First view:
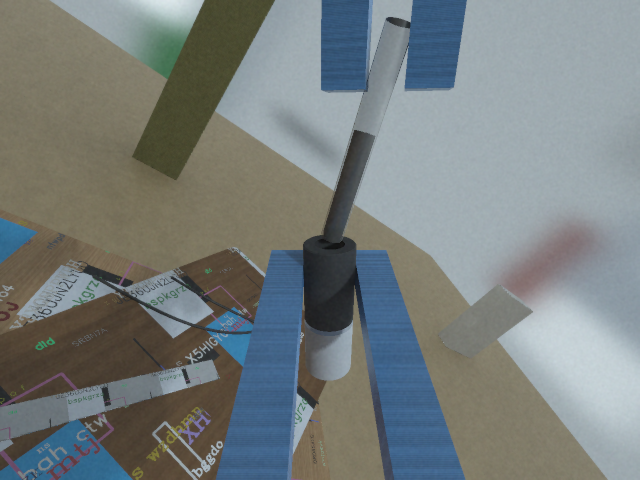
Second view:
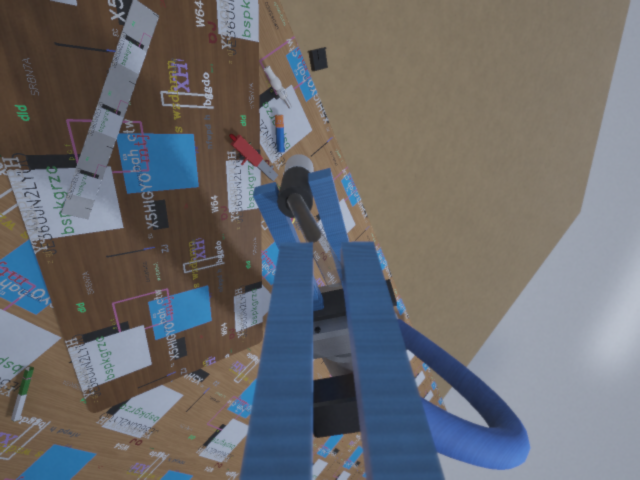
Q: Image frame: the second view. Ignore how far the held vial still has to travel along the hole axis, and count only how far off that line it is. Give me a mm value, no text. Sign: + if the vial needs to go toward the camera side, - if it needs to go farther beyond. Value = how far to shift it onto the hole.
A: -2.5
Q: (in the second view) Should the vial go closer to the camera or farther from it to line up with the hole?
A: Farther
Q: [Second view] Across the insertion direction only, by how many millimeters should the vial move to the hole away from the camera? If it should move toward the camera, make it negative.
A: +2.5 mm
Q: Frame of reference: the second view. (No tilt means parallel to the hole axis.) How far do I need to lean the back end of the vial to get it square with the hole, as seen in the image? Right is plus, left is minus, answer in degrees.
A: -16°
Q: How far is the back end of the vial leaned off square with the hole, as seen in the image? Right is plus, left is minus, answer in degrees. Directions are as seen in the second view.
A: 16°
